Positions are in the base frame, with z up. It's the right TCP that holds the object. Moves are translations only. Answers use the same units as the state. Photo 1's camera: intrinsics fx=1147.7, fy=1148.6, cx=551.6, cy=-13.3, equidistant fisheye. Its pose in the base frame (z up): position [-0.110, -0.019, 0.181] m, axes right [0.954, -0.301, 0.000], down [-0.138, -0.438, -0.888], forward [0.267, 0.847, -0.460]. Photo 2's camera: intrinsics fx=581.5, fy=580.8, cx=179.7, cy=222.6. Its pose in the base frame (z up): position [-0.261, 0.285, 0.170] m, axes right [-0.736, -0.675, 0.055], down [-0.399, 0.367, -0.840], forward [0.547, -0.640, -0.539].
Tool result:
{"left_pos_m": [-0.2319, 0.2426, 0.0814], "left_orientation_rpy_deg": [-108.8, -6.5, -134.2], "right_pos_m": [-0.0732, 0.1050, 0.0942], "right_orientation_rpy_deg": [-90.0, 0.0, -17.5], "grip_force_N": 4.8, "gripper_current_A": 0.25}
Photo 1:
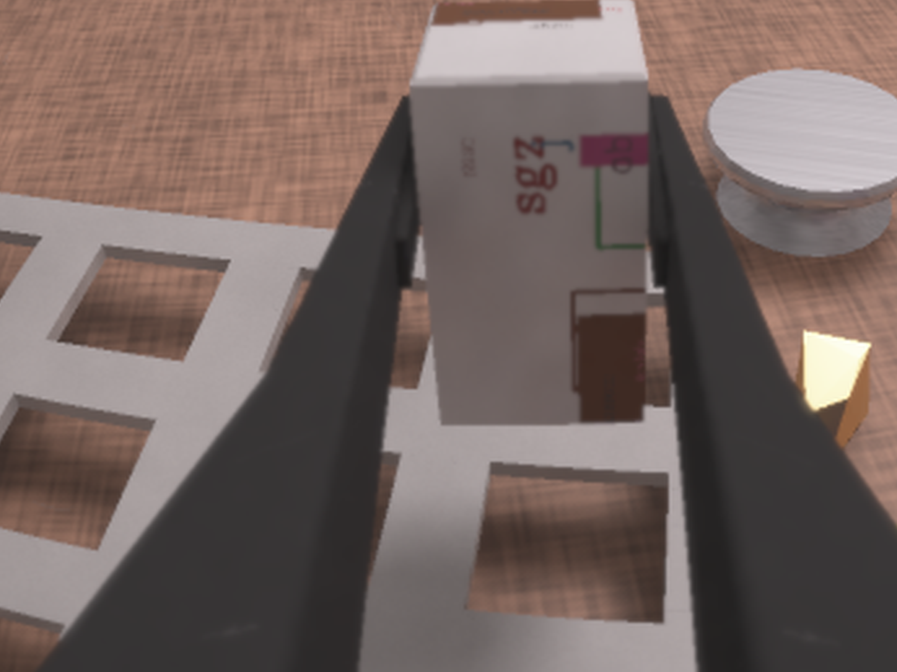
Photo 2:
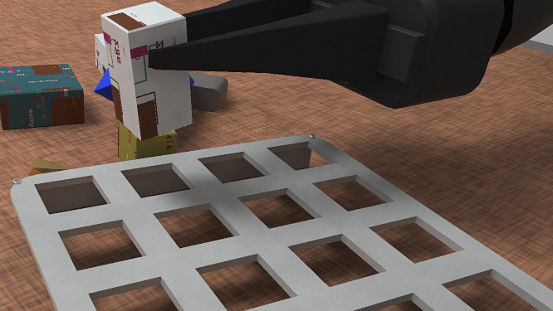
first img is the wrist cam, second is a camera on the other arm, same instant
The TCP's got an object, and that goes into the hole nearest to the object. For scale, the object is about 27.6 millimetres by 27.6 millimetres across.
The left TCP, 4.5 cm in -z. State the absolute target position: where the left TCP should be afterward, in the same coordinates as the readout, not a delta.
[-0.2319, 0.2426, 0.0364]

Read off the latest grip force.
4.8 N

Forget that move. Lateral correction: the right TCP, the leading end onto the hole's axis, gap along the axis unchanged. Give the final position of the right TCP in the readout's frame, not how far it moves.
[-0.0707, 0.0980, 0.0942]
